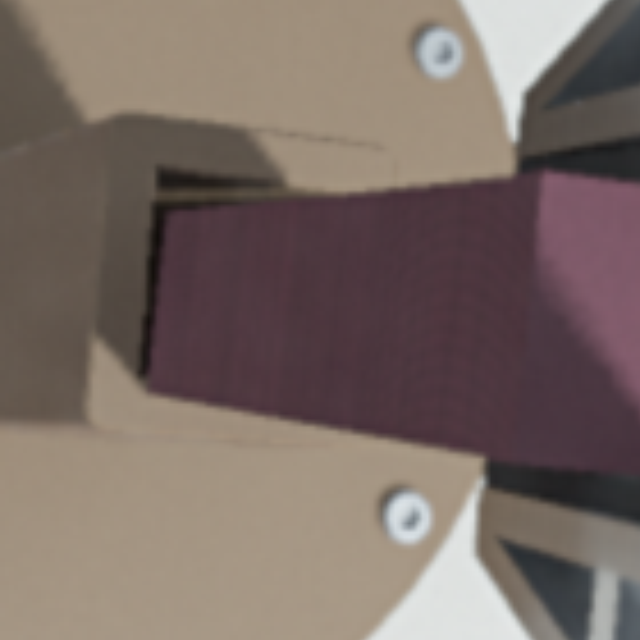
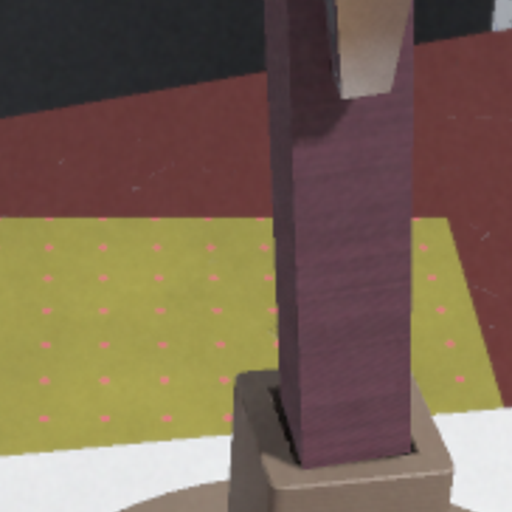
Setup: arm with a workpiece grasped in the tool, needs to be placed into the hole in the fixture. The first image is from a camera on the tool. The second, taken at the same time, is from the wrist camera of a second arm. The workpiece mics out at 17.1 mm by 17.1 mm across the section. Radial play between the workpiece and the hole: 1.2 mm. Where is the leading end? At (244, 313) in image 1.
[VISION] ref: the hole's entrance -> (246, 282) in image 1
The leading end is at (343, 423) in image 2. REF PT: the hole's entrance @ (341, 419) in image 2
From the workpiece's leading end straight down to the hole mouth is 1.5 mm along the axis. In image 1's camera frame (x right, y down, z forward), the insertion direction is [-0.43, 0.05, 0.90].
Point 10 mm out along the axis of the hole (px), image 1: (287, 277)
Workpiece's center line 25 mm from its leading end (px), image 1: (325, 317)
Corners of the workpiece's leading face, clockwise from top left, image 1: (167, 212), (340, 234), (320, 412), (146, 394)
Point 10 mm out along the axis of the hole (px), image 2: (346, 368)
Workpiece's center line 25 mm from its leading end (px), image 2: (341, 301)
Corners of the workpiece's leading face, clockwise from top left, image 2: (280, 396), (382, 380), (410, 452), (303, 470)
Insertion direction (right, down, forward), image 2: [-0.03, 0.87, 0.49]
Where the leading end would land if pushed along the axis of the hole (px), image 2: (343, 431)
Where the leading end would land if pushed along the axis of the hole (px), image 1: (238, 314)
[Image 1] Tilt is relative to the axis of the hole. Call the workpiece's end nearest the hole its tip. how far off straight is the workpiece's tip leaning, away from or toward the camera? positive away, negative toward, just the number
+6°
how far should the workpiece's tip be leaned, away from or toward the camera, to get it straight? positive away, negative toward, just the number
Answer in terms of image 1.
-6°
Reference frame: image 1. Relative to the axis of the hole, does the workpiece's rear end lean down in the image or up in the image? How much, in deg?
2 deg down
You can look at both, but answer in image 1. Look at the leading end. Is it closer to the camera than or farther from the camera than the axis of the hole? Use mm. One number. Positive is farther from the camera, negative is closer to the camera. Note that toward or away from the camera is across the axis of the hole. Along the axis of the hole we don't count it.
-1.1
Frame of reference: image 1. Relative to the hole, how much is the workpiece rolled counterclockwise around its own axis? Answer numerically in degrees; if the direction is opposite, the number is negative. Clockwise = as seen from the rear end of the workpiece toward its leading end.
-1
